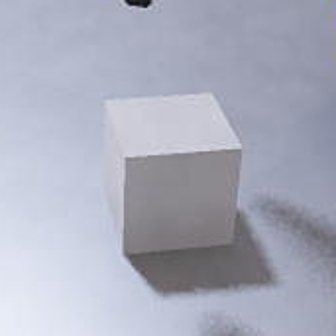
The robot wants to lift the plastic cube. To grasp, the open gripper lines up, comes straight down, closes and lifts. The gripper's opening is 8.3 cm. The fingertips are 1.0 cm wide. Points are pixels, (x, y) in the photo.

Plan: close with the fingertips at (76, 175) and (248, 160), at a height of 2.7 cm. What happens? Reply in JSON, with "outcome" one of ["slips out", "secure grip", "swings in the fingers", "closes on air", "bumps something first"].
{"outcome": "secure grip"}
